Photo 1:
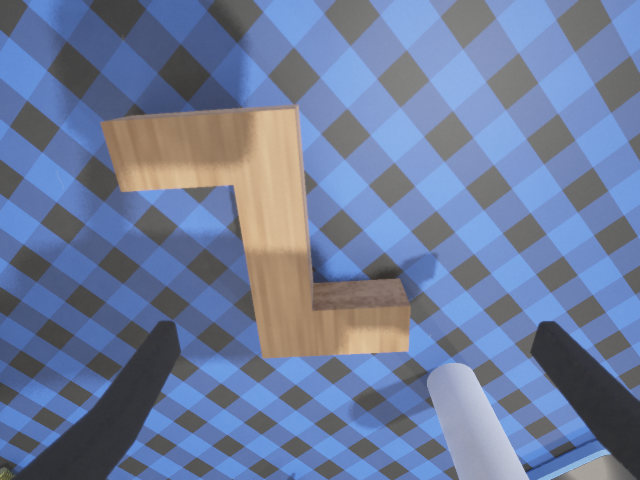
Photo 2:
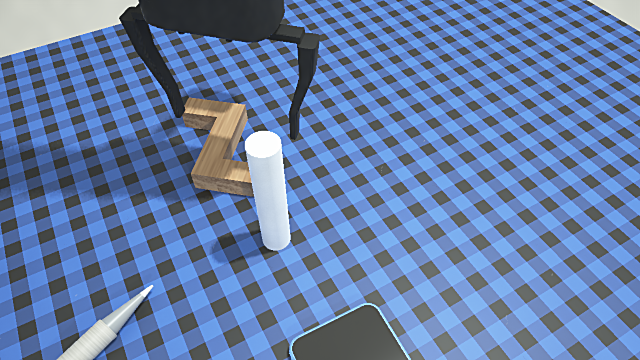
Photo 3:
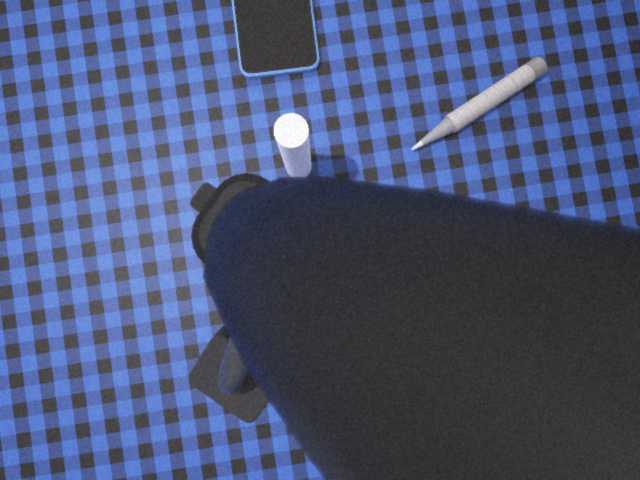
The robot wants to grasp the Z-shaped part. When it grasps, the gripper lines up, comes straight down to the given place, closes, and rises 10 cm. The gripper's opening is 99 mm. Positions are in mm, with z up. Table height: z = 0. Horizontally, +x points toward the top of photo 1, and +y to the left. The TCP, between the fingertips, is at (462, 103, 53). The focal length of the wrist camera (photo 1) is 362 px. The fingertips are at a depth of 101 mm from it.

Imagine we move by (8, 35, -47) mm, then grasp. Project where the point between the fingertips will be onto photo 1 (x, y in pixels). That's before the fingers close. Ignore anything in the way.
(254, 241)

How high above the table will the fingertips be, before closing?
6 mm

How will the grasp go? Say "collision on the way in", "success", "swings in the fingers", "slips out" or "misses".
success
